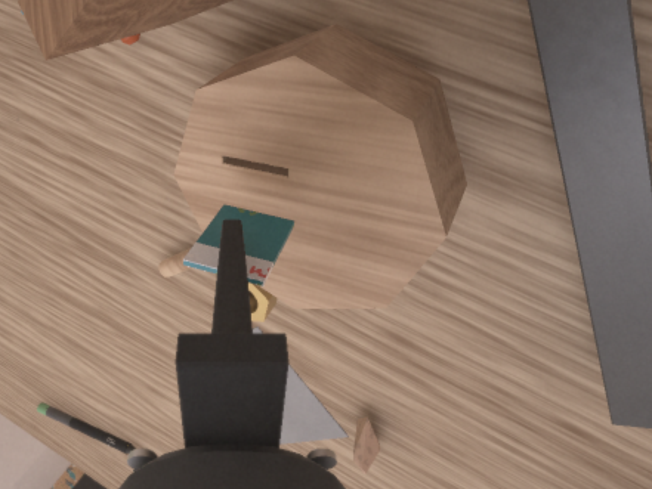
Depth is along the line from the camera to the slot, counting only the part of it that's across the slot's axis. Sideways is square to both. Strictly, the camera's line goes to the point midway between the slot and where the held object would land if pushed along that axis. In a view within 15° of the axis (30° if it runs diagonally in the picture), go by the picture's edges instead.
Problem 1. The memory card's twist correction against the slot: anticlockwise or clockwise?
The twist correction is anticlockwise.

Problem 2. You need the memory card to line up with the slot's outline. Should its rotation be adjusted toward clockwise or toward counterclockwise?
It should be adjusted toward counterclockwise.

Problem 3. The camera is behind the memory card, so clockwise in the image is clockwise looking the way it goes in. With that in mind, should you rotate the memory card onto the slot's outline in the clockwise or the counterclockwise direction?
Rotate it in the counterclockwise direction.

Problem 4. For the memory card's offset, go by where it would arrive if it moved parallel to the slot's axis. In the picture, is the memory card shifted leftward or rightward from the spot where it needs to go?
It's shifted rightward.

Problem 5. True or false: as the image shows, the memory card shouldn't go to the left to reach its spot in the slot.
False

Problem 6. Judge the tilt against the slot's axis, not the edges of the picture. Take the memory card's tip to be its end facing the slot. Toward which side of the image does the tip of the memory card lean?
Left

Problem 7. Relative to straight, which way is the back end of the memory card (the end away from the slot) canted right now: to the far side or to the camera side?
Camera side

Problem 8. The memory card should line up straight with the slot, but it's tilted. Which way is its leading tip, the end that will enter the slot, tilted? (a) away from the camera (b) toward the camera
a

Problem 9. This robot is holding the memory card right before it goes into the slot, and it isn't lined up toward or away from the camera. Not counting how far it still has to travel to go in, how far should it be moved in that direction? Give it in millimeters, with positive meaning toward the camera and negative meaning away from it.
+3 mm
